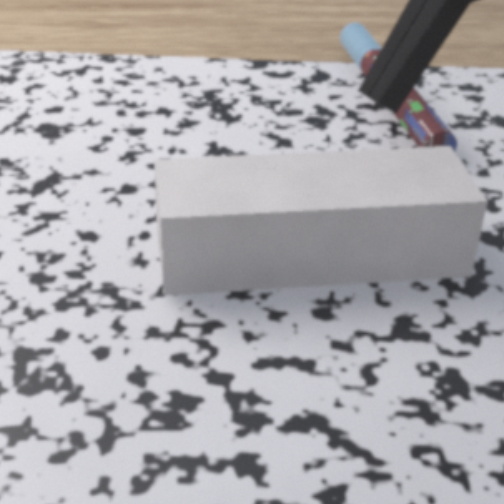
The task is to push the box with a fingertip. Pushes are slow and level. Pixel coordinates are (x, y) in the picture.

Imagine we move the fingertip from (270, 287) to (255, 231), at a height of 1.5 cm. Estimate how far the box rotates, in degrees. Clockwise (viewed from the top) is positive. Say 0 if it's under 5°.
22
